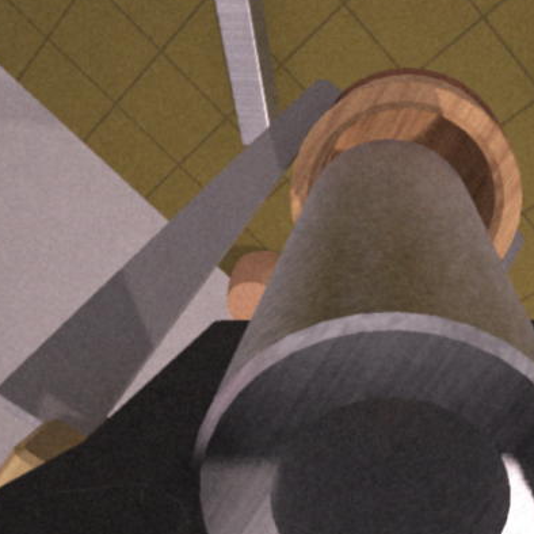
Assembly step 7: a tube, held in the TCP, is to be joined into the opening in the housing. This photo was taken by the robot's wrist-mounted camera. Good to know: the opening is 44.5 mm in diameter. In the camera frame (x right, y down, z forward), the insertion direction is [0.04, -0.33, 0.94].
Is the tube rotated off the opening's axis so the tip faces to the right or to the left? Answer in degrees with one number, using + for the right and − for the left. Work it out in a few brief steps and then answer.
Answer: Tip at [388, 223]
50 mm back along its center line: [389, 306]
If it were straight, that would be at [375, 304]
The difference has a component of 13.7 px to the right
At about 6.04 px/mm, that's 13.7 / 6.04 = 2.3 mm
Its rear end leans asin(2.3 / 50) = 3° that way, so its tip points to the left
=> -3

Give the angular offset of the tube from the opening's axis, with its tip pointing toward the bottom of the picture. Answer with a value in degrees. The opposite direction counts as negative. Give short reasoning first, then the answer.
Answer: Tip at [388, 223]
50 mm back along its center line: [389, 306]
If it were straight, that would be at [375, 304]
The difference has a component of 2.1 px toward the bottom of the picture
At about 5.59 px/mm, that's 2.1 / 5.59 = 0.4 mm
Its rear end leans asin(0.4 / 50) = 0° that way
=> 0

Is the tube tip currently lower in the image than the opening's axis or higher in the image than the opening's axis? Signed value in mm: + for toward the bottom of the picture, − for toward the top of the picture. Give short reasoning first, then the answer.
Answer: Tip at [388, 223], opening at [405, 202]
Gap along the axis ≈ 8.4 mm
Pushed straight in, it lands at [390, 213]
Its miss has a component of 11.9 px toward the bottom of the picture
Scale that way ≈ 3.94 px/mm
Offset = 11.9 / 3.94 = 3.0 mm
=> 3.0

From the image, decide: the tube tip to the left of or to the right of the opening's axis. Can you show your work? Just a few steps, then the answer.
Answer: Tip at [388, 223], opening at [405, 202]
Gap along the axis ≈ 8.4 mm
Pushed straight in, it lands at [390, 213]
Its miss has a component of 14.6 px to the left
Scale that way ≈ 4.05 px/mm
Offset = 14.6 / 4.05 = 3.6 mm
=> Left

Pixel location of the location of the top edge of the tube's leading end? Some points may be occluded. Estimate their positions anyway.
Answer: [388, 138]
